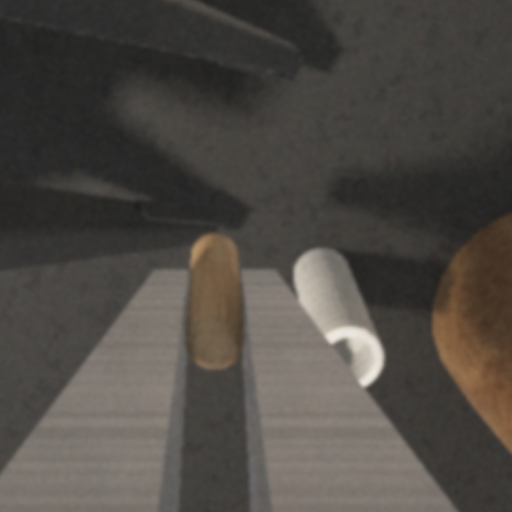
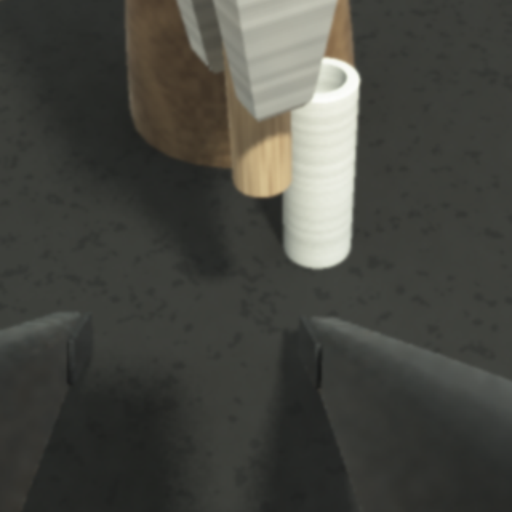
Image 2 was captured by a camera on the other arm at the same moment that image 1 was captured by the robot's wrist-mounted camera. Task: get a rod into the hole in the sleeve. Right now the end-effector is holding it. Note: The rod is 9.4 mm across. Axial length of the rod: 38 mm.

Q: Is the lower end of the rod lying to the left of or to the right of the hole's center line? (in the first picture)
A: left
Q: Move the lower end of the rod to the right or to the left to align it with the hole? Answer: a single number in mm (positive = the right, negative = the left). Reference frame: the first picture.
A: 23.8
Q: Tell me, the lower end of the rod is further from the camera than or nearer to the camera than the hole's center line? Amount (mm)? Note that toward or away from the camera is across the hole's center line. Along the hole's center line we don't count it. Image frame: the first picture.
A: nearer, 32.7 mm
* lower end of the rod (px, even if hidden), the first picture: [214, 252]
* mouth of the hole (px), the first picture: [349, 359]
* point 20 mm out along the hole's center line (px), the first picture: [366, 413]
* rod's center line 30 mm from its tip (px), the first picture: [214, 322]
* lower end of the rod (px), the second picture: [262, 184]
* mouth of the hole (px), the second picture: [319, 77]
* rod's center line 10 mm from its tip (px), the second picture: [260, 133]
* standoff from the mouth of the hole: 5.6 mm
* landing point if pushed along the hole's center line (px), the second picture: [264, 210]
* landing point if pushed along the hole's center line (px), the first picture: [214, 242]
